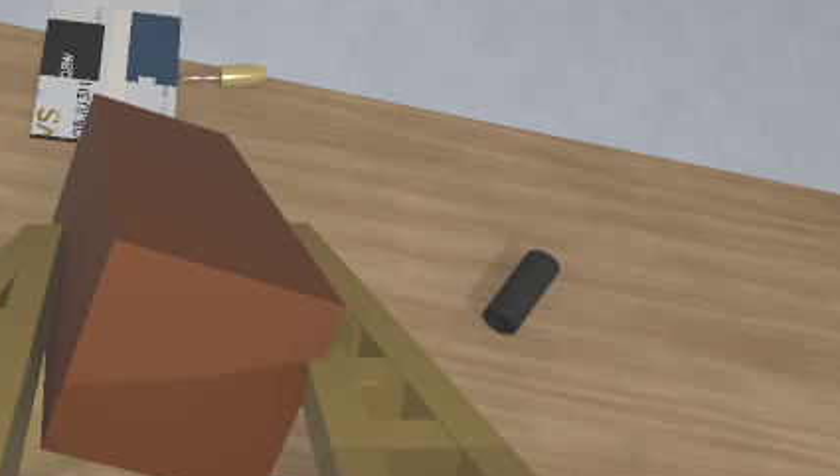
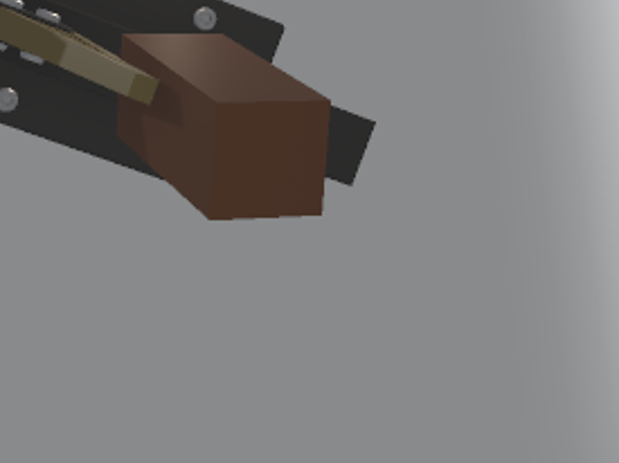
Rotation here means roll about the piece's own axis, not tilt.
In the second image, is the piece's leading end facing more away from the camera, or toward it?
Toward
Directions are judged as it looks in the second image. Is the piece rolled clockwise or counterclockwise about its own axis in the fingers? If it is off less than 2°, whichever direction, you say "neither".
Counterclockwise
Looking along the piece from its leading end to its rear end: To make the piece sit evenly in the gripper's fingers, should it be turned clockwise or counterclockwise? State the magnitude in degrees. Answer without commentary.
20° clockwise
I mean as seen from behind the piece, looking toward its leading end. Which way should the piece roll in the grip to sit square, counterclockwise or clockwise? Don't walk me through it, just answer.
Counterclockwise
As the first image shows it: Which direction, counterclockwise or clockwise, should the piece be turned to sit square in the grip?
Counterclockwise
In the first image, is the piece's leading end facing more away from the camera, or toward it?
Away
